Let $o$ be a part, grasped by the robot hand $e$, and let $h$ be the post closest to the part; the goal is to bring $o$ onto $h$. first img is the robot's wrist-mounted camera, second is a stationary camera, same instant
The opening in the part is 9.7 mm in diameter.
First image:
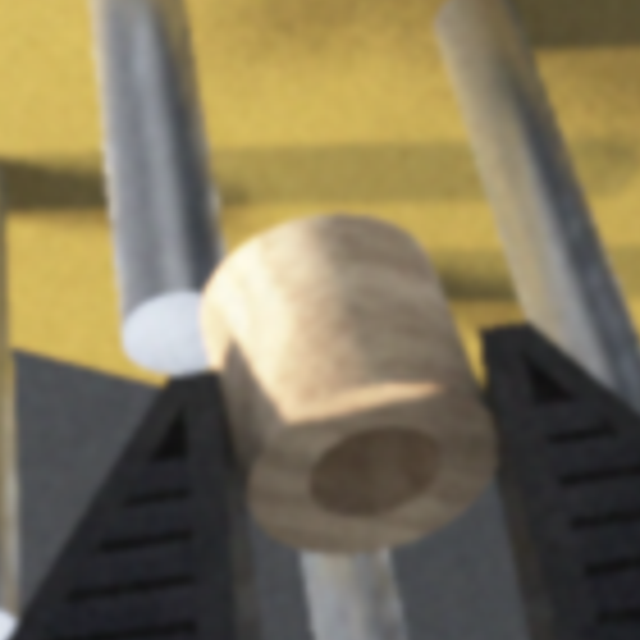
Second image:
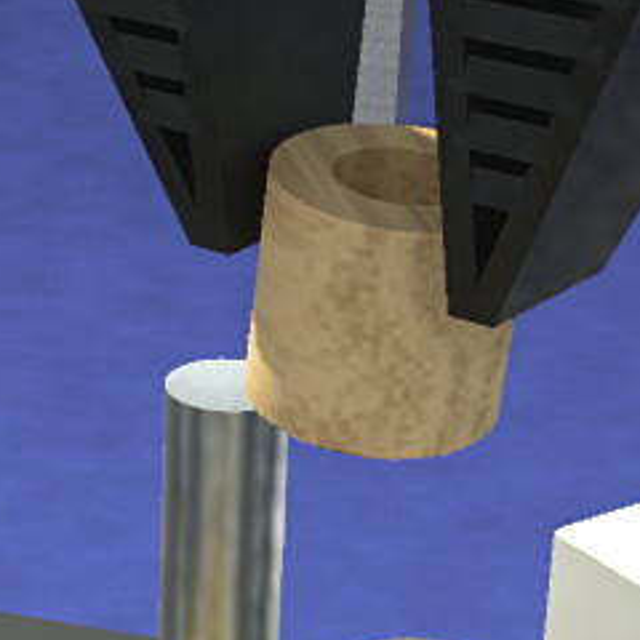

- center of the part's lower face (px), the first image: [316, 299]
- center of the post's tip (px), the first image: [181, 334]
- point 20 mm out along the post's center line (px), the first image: [208, 543]
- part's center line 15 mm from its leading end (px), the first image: [366, 448]
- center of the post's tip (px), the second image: [227, 384]
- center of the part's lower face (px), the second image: [371, 398]
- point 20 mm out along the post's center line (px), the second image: [237, 123]
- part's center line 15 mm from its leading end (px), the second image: [398, 205]
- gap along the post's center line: 1.4 mm
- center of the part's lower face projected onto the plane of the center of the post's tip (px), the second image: [369, 416]
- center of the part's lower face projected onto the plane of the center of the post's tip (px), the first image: [314, 285]

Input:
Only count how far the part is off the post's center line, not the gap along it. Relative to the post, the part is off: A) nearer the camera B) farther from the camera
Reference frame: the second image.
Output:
A

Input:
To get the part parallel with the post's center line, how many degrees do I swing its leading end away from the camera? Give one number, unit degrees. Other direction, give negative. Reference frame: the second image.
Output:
-3

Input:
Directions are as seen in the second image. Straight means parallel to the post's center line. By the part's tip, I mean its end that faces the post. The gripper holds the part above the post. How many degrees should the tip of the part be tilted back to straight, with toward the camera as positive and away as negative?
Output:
+3°

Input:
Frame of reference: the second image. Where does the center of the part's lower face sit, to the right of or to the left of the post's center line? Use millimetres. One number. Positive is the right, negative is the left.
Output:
+10.3

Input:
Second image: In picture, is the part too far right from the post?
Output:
Yes

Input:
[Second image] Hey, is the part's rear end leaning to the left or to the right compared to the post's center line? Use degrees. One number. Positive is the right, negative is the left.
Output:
+4

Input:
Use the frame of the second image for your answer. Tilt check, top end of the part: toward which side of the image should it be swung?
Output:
Left

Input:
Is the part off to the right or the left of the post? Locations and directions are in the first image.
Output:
It's off to the right.

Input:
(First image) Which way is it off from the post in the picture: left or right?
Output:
Right

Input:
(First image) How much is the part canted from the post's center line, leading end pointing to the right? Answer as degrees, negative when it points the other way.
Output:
-5

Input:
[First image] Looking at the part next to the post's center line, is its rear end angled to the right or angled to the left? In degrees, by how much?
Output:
right, 5°
